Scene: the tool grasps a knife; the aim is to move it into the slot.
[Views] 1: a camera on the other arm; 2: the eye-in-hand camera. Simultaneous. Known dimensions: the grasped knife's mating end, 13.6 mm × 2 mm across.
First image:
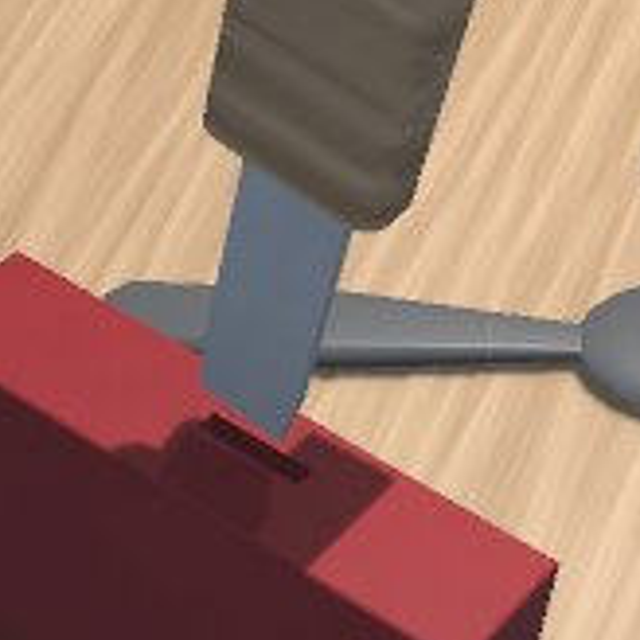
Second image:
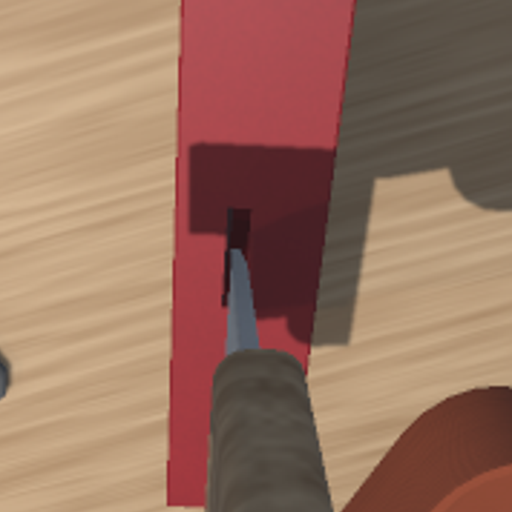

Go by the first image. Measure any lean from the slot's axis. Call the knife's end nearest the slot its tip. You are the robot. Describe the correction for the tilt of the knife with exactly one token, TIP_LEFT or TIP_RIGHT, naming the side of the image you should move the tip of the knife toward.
TIP_RIGHT
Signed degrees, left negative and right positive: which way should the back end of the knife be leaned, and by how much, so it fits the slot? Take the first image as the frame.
-4°
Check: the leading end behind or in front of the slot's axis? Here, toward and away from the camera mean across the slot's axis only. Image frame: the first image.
Behind
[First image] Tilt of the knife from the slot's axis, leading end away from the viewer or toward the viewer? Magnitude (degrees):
Away, 9°
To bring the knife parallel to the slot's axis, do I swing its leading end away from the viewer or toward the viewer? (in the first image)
Toward
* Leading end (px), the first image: [242, 412]
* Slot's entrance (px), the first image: [254, 447]
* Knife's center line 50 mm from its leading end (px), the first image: [314, 129]
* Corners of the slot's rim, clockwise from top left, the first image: [197, 425], [213, 412], [312, 470], [297, 485]
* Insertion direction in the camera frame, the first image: [-0.03, 0.75, 0.67]
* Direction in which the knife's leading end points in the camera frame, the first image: [-0.08, 0.62, 0.78]
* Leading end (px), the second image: [233, 291]
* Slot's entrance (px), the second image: [235, 259]
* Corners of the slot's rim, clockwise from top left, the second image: [227, 207], [251, 208], [243, 308], [221, 307]
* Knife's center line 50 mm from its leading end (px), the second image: [254, 467]
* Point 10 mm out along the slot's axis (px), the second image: [231, 297]
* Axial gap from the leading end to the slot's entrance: 4.6 mm
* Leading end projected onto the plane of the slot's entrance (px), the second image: [235, 274]
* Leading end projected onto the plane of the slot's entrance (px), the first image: [239, 439]
